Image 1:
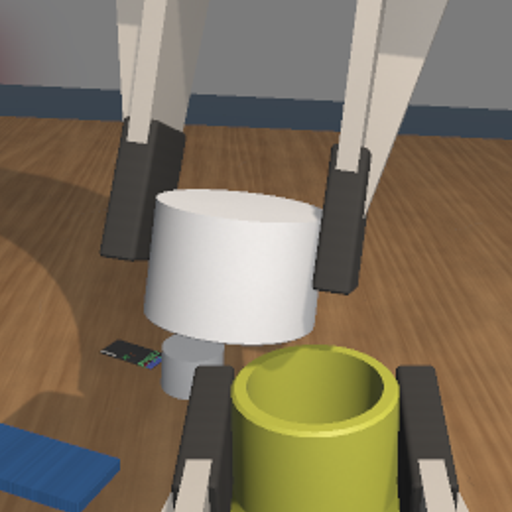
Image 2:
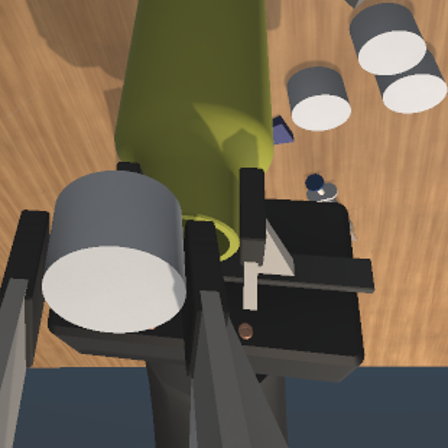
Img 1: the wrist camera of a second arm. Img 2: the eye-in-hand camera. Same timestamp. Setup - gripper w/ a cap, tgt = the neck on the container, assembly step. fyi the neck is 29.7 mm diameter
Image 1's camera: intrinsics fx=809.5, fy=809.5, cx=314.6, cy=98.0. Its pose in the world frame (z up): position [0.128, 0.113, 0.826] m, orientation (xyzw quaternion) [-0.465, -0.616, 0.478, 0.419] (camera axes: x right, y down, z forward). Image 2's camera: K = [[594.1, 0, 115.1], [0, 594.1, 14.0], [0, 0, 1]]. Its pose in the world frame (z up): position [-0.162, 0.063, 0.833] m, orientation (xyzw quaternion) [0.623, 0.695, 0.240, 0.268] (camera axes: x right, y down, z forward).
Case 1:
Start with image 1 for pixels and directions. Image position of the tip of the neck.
[315, 383]
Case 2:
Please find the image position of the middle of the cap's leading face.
[229, 316]
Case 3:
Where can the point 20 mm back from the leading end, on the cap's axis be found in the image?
[241, 216]
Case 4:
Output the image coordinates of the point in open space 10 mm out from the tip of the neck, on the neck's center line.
[315, 331]
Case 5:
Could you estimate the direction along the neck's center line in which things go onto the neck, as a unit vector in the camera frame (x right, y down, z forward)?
[0.00, 0.98, 0.19]
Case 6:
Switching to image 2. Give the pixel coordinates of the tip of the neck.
[186, 241]
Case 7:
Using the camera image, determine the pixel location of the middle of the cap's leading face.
[117, 214]
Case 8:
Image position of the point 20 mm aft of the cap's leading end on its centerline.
[114, 282]
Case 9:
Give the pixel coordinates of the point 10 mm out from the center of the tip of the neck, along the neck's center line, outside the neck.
[184, 275]
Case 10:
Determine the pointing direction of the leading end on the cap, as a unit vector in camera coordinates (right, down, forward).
[0.05, -0.53, 0.85]
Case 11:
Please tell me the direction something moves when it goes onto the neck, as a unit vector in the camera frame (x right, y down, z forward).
[0.14, -0.67, 0.73]
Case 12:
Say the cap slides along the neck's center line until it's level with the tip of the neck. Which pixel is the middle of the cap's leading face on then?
[119, 202]
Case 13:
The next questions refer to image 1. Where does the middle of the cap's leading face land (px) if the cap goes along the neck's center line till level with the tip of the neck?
[230, 332]
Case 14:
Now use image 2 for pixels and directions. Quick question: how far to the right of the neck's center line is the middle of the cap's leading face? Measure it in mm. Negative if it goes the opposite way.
-19.6
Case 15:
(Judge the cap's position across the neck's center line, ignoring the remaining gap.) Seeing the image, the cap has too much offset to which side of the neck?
The left
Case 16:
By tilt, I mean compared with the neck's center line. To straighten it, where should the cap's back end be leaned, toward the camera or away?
It should be leaned away from the camera.
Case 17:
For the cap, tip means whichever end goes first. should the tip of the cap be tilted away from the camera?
no
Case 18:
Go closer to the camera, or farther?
Farther.
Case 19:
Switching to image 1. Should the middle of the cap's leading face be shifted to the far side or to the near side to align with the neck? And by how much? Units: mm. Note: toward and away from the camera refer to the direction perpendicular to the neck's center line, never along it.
Near side, 20.0 mm
